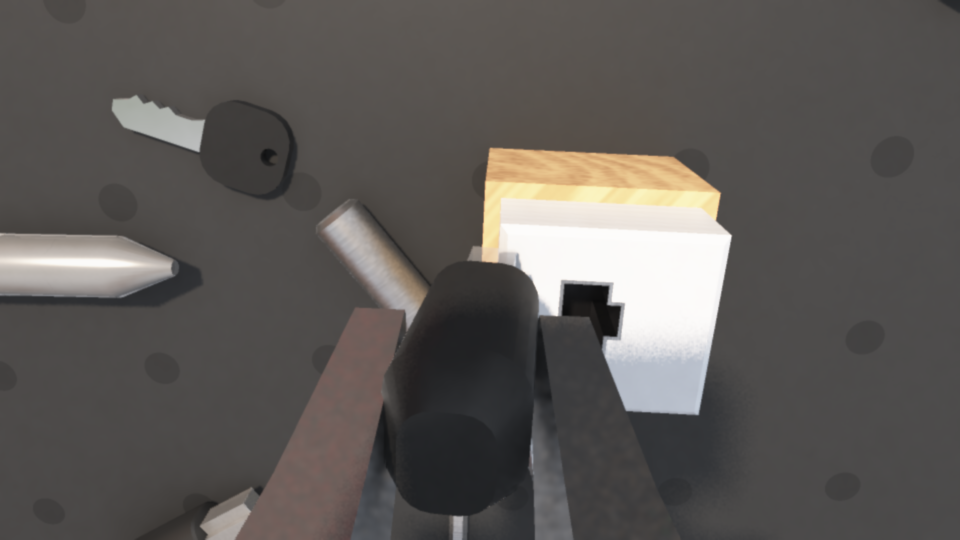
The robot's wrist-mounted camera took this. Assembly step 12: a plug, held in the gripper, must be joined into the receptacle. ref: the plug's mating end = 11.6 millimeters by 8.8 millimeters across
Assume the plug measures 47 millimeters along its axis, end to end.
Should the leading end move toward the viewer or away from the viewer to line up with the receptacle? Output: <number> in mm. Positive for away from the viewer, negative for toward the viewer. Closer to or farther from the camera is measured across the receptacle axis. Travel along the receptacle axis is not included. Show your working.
Leading end at (493, 283), receptacle at (583, 319)
Gap along the axis ≈ 1.5 mm
Pushed straight in, it lands at (493, 279)
Its miss has a component of 50.0 px toward the viewer
Scale that way ≈ 5.84 px/mm
Offset = 50.0 / 5.84 = 8.6 mm
Answer: +8.6
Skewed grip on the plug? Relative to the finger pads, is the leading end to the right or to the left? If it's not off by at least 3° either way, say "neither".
right
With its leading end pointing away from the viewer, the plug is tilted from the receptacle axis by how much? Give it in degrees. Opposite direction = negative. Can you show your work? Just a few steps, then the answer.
Leading end at (493, 283)
30 mm back along its center line: (469, 372)
If it were straight, that would be at (488, 382)
The difference has a component of 10.8 px toward the viewer
At about 7.98 px/mm, that's 10.8 / 7.98 = 1.4 mm
Its tail end leans asin(1.4 / 30) = 3° that way, so its leading end points away from the viewer
Answer: +3
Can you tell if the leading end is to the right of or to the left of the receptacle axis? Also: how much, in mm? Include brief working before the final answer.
Leading end at (493, 283), receptacle at (583, 319)
Gap along the axis ≈ 1.5 mm
Pushed straight in, it lands at (493, 279)
Its miss has a component of 84.5 px to the left
Scale that way ≈ 6.36 px/mm
Offset = 84.5 / 6.36 = 13.3 mm
Answer: left, 13.3 mm
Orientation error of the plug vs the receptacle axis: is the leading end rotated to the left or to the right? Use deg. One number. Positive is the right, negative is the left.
+4
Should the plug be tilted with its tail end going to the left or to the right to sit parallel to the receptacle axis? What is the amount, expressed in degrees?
right, 4°
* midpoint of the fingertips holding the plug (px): (470, 345)
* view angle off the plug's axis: 20°
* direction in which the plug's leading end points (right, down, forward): [0.10, -0.31, 0.94]
